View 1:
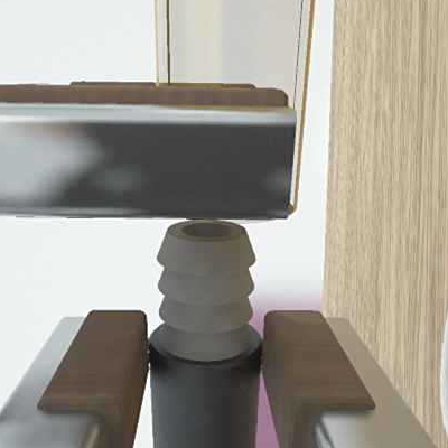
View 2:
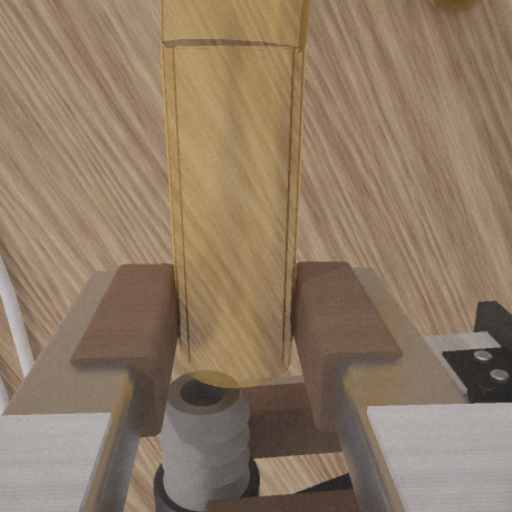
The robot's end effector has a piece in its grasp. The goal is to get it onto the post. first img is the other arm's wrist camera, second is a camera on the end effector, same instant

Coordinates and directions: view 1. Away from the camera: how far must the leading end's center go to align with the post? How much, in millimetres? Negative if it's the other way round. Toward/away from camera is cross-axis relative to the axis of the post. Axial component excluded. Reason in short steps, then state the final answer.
View 1: leading end at [228, 206], post at [206, 229]
View 2: leading end at [236, 355], post at [203, 391]
Let g be the gap along the axis, d the offset away from view 1's camera, and s the offset to the right in view 1
s ≈ 3.4 mm
In view 1 it looks 3.6 mm out along the axis: 0.96 g + 0.28 d - 0.01 s = 3.6
In view 2 it looks 6.3 mm across the axis (right is positive): -0.99 d + 0.1 s = 6.3
Solving: g = 5.5 mm, d = -6.0 mm
Final answer: 6.0

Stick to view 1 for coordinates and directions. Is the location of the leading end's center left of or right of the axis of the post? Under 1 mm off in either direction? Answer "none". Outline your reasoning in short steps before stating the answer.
Leading end at [228, 206], post at [206, 229]
Gap along the axis ≈ 5.6 mm
Pushed straight on, it lands at [227, 240]
Its miss has a component of 20.7 px right
Scale that way ≈ 6.09 px/mm
Offset = 20.7 / 6.09 = 3.4 mm
Final answer: right

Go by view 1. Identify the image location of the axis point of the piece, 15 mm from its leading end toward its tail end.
[231, 100]

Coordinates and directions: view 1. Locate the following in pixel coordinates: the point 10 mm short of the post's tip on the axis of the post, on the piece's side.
[207, 169]

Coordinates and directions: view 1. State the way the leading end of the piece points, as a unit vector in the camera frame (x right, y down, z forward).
[-0.02, 0.91, 0.42]

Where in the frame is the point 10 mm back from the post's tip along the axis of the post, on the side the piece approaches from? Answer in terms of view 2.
[201, 344]

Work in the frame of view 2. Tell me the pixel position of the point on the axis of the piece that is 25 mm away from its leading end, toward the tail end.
[235, 227]

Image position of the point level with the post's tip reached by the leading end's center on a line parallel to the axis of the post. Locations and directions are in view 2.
[236, 380]
